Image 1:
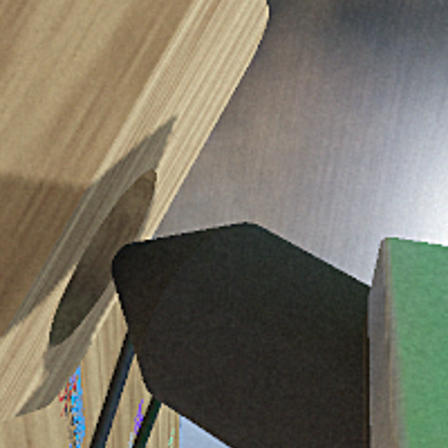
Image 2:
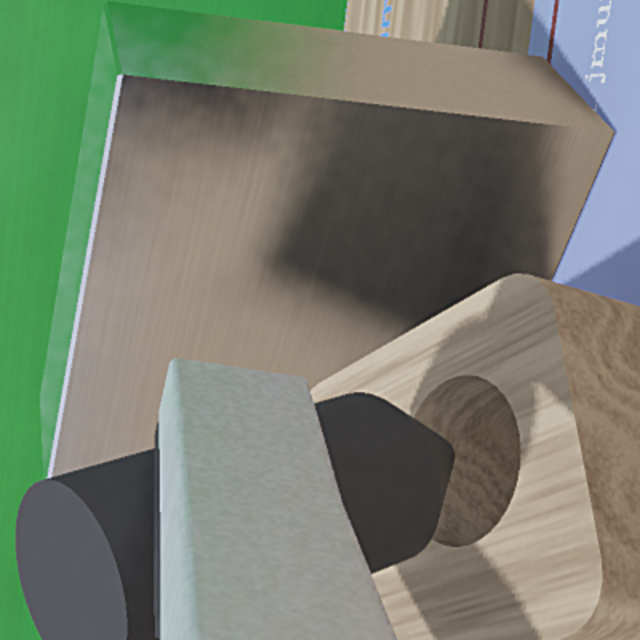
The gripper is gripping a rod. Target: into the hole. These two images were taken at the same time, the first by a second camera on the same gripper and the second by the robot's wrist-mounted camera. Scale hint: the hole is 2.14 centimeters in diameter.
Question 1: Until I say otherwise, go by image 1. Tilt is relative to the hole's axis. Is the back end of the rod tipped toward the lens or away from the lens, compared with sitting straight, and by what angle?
Toward the lens, 23°

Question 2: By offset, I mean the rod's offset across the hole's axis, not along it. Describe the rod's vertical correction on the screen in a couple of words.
Move it down

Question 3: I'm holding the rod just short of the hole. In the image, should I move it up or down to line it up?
down

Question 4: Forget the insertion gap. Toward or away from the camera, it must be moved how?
Toward the camera

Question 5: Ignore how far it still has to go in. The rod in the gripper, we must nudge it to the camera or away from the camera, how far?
To the camera, 0.7 mm.
